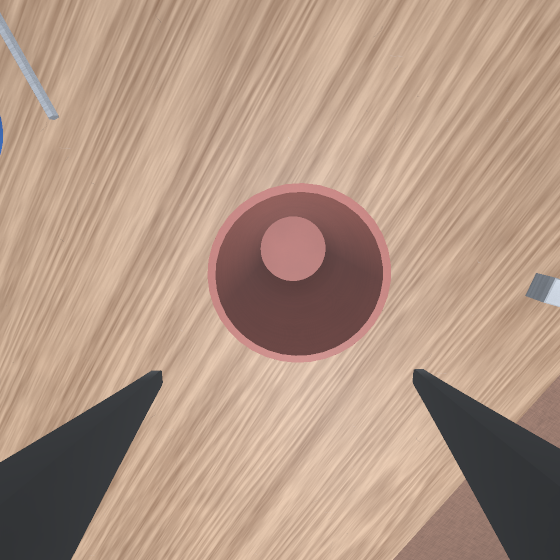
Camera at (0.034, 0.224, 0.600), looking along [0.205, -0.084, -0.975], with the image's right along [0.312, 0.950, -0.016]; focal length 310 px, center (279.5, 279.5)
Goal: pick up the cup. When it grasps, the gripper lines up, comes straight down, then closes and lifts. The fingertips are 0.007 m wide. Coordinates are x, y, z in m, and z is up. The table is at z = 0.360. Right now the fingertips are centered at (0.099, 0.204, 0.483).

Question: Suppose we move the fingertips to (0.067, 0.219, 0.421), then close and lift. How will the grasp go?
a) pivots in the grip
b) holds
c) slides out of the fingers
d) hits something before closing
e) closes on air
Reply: b

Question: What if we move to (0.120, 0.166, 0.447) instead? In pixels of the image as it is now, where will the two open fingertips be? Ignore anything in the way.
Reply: (139, 394) and (326, 393)

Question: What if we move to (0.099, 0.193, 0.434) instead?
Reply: (177, 337) and (359, 336)

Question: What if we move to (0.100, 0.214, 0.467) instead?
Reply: (195, 355) and (420, 354)

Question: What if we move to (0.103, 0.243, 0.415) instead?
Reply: (264, 308) and (432, 307)

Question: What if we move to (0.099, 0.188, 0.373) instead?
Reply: (198, 307) and (334, 306)

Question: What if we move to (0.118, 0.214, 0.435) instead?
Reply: (222, 357) and (403, 356)

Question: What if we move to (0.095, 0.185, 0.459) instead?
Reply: (143, 355) and (353, 354)
